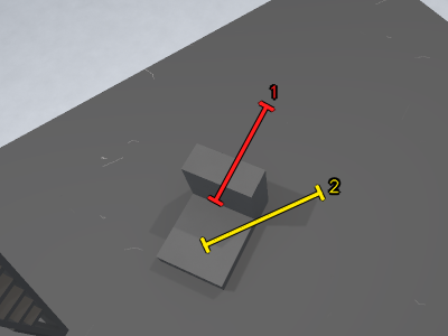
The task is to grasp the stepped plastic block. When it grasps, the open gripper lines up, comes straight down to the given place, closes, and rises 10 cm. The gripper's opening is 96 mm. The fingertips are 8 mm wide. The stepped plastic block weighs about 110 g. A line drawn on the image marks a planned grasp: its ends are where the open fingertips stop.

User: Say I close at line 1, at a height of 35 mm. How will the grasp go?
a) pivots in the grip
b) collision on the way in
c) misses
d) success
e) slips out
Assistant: d
